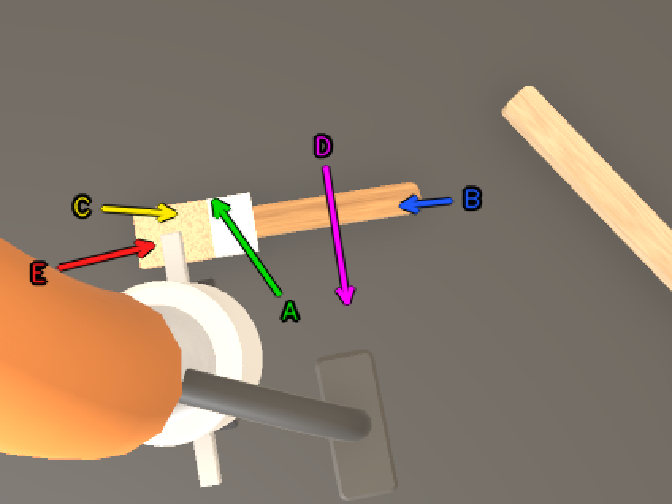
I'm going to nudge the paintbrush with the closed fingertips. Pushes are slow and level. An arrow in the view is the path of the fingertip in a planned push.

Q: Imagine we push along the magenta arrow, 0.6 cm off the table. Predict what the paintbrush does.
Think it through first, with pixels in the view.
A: The push goes from (325, 168) to (347, 302).
In the view, it goes mostly down.
The center of mass is at (258, 221).
The push's line passes right of the center of mass.
Pushing down, right of the center of mass, turns it clockwise.
Answer: It slides, and turns clockwise by about 45° (seen from above).
